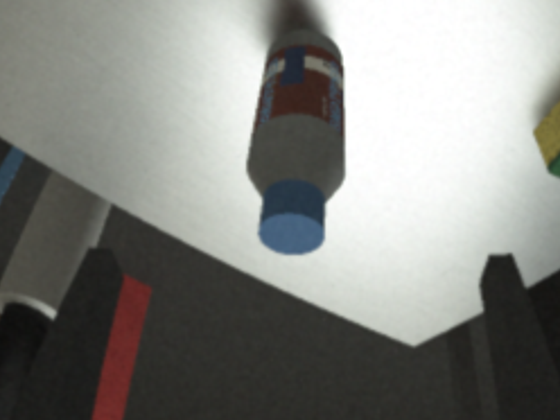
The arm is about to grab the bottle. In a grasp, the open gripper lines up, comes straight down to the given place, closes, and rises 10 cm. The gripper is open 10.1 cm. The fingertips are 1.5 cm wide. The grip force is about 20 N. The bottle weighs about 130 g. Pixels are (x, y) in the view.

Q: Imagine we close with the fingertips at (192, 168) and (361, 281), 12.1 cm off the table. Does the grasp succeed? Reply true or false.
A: true
